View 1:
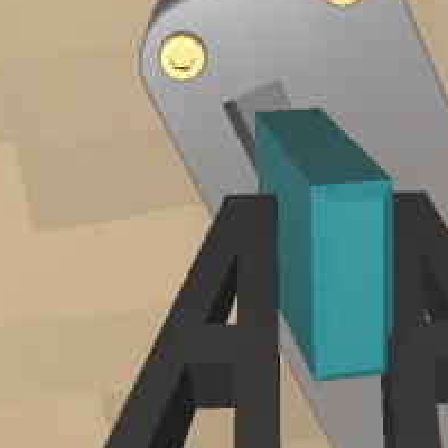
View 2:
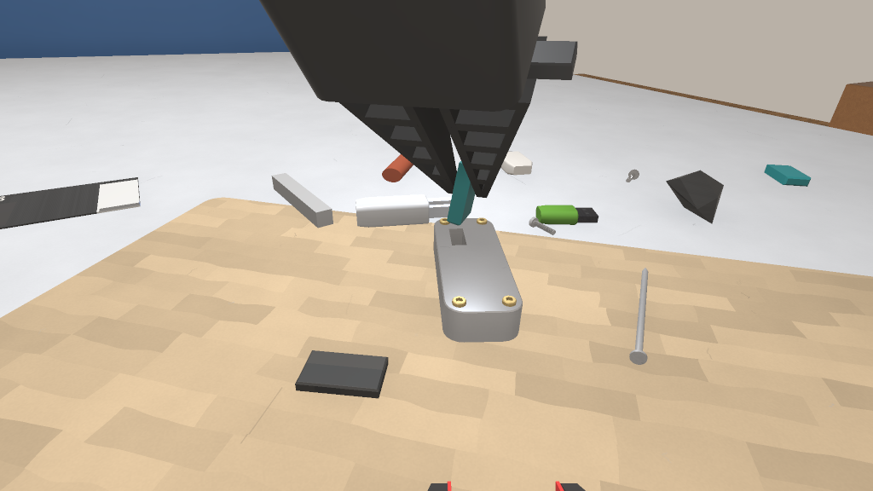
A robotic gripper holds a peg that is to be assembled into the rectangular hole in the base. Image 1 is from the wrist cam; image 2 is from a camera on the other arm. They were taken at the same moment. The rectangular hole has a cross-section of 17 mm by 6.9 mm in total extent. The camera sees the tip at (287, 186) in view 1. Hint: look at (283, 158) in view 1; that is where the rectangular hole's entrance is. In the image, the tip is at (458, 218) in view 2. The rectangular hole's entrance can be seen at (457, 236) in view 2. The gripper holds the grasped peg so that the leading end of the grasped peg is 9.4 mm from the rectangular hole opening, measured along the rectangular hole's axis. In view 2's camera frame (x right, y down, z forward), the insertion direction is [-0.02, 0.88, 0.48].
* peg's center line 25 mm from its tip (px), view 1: (343, 267)
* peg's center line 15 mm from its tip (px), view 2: (465, 188)
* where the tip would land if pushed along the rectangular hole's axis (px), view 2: (457, 236)
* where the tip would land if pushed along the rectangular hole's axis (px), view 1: (283, 158)
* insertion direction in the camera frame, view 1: [-0.04, -0.33, 0.94]

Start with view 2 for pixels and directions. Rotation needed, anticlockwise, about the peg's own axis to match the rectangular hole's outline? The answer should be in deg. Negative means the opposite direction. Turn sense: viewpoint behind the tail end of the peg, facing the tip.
23.7

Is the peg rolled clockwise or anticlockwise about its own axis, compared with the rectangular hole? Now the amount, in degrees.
clockwise, 23.7°
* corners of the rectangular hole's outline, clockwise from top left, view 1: (222, 104), (278, 78), (341, 210), (286, 234)
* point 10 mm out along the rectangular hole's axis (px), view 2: (458, 217)
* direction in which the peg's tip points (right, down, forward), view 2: [-0.18, 0.87, 0.47]

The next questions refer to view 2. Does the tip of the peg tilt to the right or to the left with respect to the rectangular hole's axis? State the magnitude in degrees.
left, 8.9°
